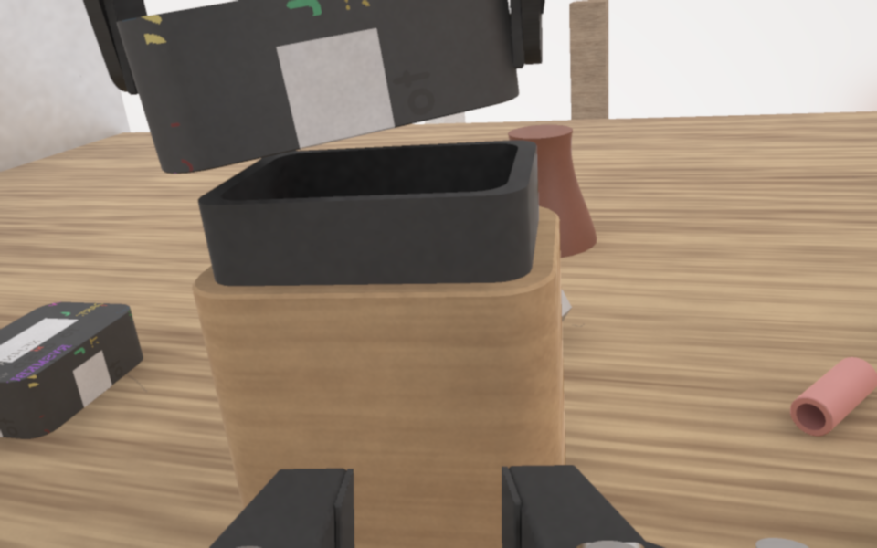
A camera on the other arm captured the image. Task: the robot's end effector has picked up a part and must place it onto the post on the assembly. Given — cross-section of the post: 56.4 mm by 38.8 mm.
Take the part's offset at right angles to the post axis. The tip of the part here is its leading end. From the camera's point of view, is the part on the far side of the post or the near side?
The far side

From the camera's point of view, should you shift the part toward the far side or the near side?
The near side

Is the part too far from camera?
Yes

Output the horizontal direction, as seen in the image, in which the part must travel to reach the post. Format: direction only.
right

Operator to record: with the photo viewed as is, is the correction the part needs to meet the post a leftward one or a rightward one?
Rightward

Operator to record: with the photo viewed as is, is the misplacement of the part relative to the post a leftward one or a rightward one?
Leftward

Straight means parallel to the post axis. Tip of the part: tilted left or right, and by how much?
Right by 4°
